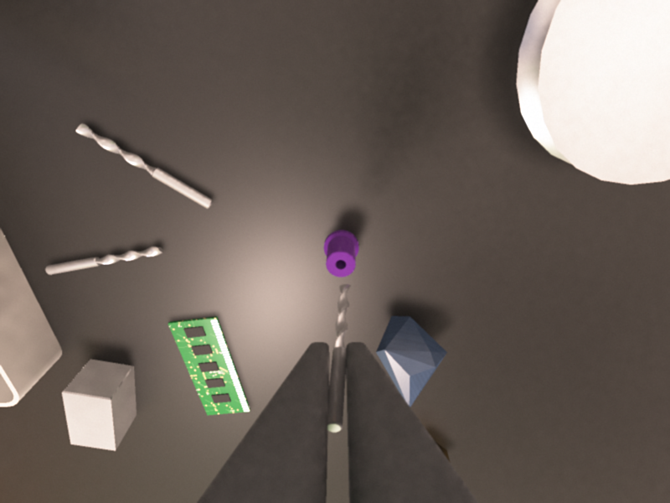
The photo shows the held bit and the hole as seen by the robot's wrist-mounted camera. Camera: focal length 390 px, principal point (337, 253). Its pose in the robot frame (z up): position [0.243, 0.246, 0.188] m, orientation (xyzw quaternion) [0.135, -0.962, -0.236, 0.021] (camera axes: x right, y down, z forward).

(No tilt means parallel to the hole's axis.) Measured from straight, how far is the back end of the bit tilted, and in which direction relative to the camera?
6.4°, away from the camera

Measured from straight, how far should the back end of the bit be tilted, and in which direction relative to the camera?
6.4°, toward the camera

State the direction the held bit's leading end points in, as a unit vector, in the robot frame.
[-0.01, -0.12, -0.99]

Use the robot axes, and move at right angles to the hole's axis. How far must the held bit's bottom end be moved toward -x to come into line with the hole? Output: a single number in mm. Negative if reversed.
-2

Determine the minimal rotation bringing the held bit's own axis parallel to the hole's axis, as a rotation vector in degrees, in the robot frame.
[7, -1, 0]

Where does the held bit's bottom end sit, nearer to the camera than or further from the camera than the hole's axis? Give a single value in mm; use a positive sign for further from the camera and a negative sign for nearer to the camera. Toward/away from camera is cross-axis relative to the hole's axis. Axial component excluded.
-1

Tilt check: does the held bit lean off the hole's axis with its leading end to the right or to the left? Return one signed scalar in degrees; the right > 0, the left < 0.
2.4

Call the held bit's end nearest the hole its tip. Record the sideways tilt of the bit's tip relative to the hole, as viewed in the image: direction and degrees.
Right, 2.4°

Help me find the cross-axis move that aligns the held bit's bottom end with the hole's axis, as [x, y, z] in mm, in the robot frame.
[1.9, 1.6, 0.0]

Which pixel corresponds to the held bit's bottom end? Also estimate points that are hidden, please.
(345, 286)

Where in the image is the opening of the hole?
(340, 264)

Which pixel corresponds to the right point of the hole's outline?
(346, 264)

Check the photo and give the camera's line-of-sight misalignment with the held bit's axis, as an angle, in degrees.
38.6

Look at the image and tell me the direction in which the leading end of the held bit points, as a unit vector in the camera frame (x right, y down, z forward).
[0.07, -0.55, 0.83]

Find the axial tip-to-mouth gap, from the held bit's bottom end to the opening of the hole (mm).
21

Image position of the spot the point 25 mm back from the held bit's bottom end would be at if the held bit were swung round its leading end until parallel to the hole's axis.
(344, 321)

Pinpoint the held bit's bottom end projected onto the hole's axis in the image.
(339, 288)

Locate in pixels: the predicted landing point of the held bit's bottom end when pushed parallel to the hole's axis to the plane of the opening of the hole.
(345, 262)
